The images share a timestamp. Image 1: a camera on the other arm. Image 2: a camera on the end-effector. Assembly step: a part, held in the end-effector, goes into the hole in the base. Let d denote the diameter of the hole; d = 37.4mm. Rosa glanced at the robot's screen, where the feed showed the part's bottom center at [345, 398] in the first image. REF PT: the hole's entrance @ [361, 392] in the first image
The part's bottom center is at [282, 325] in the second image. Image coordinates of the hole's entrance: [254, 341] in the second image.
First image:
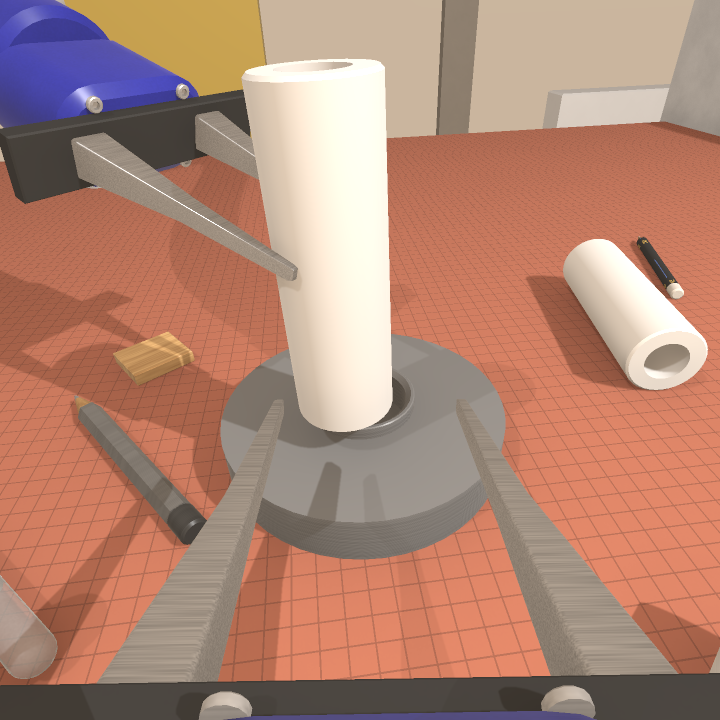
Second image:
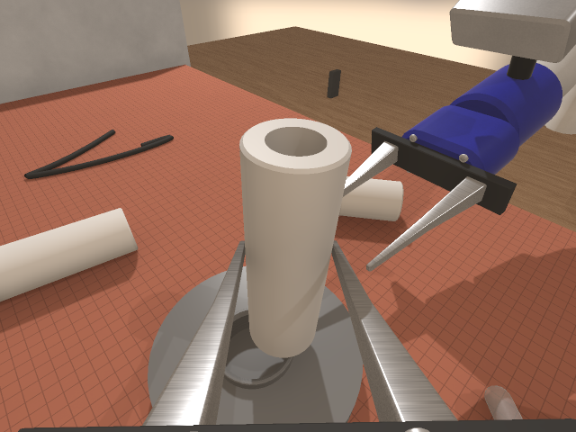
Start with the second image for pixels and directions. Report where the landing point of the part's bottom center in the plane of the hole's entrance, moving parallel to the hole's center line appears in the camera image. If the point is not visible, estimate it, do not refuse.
[282, 334]

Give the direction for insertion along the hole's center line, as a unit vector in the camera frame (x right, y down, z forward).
[-0.01, 0.76, 0.65]

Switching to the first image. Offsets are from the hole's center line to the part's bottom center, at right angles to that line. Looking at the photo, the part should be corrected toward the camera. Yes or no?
No

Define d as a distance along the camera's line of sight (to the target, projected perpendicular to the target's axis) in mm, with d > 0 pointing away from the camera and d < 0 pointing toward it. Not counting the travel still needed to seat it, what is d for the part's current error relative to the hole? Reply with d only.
-14.9

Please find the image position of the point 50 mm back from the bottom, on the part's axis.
[334, 279]

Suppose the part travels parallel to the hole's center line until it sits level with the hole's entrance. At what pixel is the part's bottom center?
[347, 417]

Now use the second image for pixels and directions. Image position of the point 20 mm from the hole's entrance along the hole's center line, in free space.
[252, 321]

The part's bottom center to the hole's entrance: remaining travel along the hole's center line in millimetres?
9.2 mm

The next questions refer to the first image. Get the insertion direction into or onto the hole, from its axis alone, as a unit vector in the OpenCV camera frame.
[0.03, 0.82, 0.58]

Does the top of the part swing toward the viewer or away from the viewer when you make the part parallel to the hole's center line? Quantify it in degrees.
Away, 1°

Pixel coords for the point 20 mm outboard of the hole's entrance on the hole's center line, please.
[359, 352]

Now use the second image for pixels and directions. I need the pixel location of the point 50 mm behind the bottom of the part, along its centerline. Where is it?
[287, 263]

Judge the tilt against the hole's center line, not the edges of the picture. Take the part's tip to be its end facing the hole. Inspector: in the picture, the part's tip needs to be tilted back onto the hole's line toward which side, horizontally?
Right

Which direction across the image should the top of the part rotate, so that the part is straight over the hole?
Left
